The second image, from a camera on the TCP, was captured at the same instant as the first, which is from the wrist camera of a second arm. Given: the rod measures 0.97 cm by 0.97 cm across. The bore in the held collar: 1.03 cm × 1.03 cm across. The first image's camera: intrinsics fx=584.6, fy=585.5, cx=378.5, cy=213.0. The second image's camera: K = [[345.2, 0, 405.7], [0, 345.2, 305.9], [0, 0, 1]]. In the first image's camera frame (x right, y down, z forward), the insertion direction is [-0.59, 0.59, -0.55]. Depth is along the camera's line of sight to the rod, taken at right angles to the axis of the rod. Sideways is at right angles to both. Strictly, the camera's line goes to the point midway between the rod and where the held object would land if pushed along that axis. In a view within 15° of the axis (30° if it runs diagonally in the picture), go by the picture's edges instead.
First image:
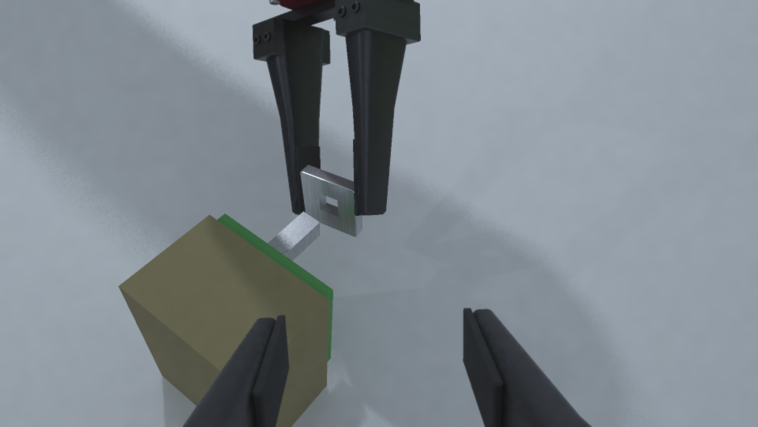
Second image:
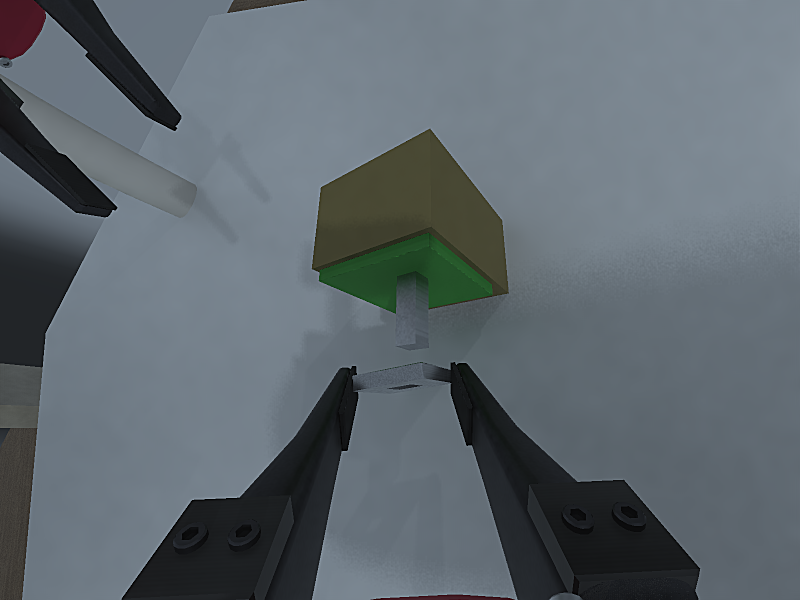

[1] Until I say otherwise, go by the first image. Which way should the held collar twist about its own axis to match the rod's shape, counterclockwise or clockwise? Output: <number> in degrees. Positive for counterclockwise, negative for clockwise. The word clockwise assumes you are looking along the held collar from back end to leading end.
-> 9
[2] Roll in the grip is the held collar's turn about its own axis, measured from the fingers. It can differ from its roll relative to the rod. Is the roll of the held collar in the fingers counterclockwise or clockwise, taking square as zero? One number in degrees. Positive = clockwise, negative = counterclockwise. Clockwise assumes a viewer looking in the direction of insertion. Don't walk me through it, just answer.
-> -27
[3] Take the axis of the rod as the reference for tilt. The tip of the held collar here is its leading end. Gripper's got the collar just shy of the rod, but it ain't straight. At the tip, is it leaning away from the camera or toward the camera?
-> Toward
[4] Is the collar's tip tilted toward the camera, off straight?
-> Yes.
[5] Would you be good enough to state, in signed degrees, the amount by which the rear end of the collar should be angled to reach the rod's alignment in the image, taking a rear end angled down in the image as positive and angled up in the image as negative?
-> +4°
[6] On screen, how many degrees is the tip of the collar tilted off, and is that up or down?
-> 4°, down
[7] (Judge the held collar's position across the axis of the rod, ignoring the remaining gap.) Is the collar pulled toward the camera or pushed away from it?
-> pulled
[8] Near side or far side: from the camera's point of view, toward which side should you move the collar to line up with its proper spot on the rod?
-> Far side
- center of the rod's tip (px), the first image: [311, 223]
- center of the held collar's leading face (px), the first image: [328, 205]
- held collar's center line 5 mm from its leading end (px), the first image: [334, 198]
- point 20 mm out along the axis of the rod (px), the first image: [339, 198]
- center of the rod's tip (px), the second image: [412, 347]
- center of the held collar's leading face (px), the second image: [403, 372]
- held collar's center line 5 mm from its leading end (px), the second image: [404, 385]
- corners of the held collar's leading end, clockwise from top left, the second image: [350, 376], [422, 361], [451, 369], [389, 380]
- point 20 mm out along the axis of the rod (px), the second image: [411, 398]
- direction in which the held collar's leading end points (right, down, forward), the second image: [-0.11, -0.94, 0.33]
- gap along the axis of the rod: 11 mm
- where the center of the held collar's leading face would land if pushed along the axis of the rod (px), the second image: [403, 345]
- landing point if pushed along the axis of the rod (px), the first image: [313, 218]
